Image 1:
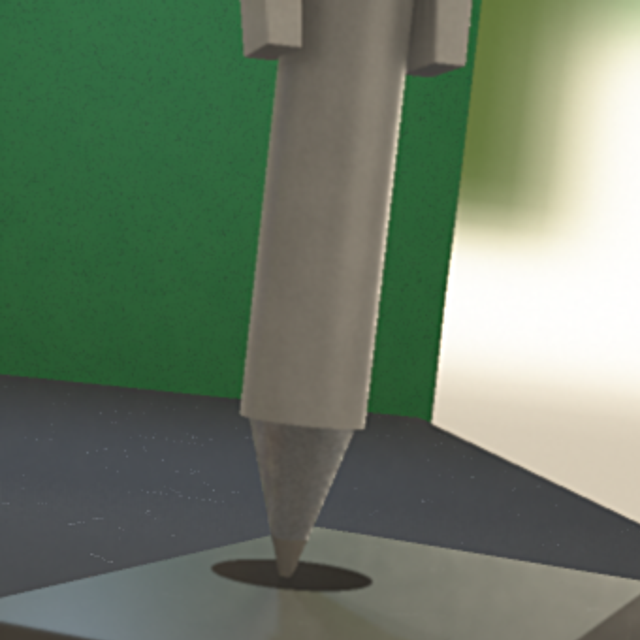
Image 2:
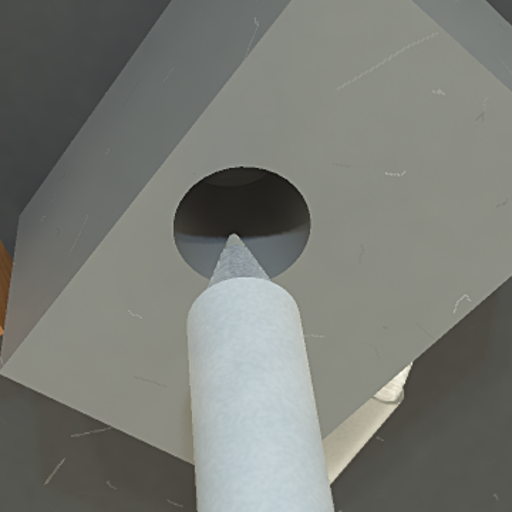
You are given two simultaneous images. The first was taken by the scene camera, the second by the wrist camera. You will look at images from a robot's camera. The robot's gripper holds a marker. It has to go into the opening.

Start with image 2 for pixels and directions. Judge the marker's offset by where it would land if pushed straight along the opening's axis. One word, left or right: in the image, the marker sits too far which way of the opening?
left
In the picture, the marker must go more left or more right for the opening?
More right
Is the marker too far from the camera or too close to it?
Too far from the camera, by 1.5 mm.
